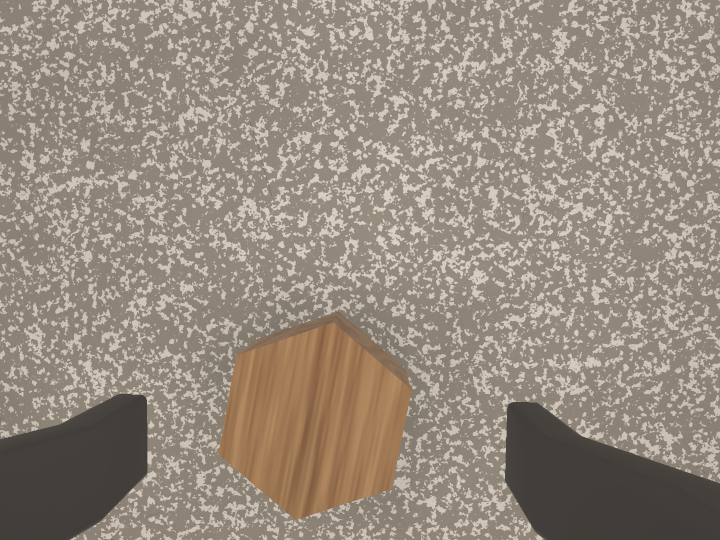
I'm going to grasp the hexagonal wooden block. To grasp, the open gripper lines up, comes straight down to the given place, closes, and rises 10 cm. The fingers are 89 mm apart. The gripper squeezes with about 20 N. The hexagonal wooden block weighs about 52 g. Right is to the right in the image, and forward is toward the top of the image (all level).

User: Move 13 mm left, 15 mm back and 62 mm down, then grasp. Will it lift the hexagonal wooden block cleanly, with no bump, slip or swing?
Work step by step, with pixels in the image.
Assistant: Open fingertips: (188, 409) and (422, 414)
Their height above the table: 8 mm
Way in: clear.
The fingers overlap it by 19 mm from their tips.
Width at the pads: 63 mm
Once gripped, the pads press on it about 10° from head-on.
Weight: about 52 g
Center of mass: (318, 408), 3 mm horizontally from the middle of where it's gripped
The pads can hold that.
Answer: Yes
